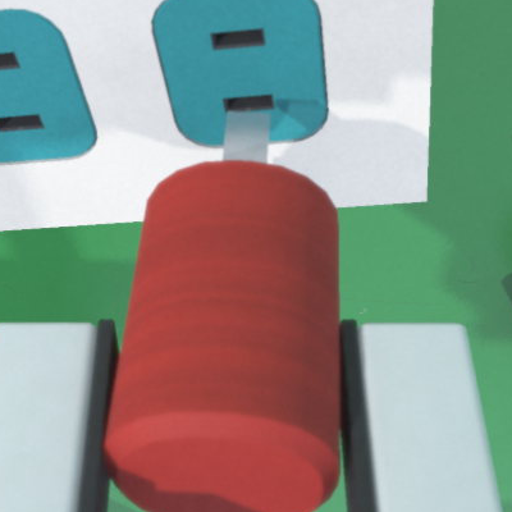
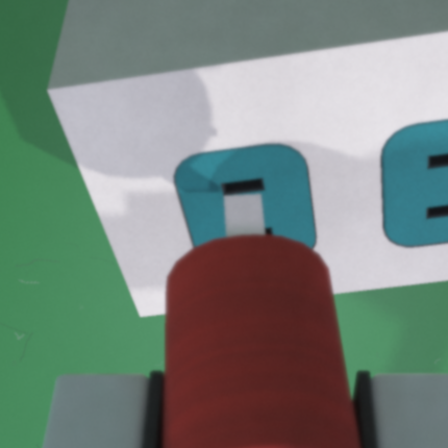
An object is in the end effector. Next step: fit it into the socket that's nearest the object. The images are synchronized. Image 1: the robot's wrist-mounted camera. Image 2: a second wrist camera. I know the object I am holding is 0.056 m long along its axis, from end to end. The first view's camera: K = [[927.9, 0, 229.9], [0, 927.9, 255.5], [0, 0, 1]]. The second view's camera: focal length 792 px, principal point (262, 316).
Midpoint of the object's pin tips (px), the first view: (248, 145)
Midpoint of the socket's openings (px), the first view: (243, 72)
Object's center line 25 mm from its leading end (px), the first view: (237, 274)
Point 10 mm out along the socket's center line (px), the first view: (241, 116)
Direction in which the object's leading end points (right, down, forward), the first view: [0.07, -0.77, 0.63]
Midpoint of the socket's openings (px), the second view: (248, 211)
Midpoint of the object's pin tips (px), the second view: (243, 223)
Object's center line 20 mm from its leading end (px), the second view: (249, 308)
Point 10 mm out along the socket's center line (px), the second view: (249, 248)
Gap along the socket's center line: 9.7 mm
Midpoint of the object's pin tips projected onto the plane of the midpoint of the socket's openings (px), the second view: (242, 187)
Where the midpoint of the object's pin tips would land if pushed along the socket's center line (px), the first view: (249, 102)
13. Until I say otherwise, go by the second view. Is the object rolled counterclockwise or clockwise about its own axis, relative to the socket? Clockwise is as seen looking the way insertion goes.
Clockwise
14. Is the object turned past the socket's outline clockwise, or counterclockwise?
clockwise
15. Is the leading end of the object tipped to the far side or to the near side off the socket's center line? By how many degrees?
0.2 degrees to the far side
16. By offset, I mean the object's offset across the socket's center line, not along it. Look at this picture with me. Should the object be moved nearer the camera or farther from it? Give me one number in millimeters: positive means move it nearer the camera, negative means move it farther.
-6.1 mm
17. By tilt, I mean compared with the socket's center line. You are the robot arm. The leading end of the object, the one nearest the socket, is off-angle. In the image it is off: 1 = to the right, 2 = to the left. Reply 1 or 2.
2
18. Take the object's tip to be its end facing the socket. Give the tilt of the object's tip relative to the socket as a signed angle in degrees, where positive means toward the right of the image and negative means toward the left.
-2.1°
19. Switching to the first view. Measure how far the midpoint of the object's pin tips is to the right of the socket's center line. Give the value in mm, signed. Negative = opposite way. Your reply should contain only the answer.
+1.1
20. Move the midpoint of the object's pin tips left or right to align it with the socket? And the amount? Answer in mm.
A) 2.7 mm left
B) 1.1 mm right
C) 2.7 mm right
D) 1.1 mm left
D
